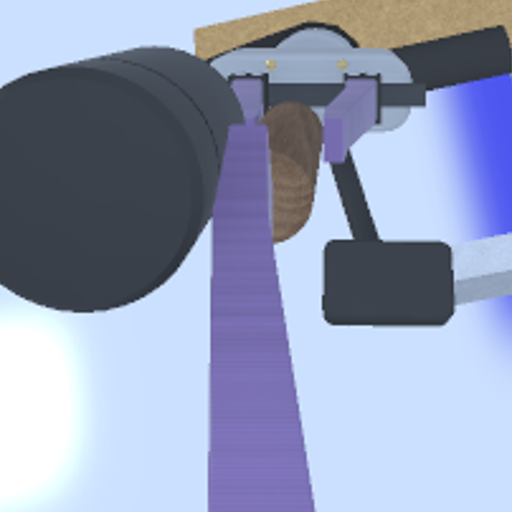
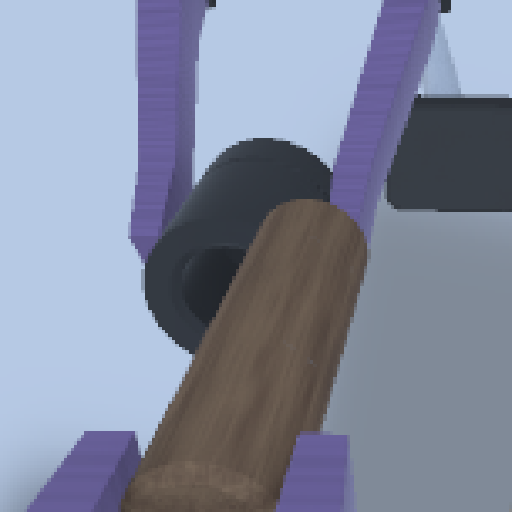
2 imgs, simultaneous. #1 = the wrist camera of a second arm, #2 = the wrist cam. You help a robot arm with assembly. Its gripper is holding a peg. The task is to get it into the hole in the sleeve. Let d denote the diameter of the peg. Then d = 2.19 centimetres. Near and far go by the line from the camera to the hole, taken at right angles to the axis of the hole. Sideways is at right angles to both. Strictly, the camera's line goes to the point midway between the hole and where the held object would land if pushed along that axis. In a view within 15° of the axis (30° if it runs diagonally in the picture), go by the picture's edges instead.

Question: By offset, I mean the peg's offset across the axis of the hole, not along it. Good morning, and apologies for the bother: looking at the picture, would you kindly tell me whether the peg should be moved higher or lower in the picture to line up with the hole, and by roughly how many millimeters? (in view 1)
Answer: Higher, by 16.7 mm

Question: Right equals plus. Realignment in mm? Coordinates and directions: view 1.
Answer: -21.2 mm

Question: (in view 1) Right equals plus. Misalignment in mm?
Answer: 21.2 mm
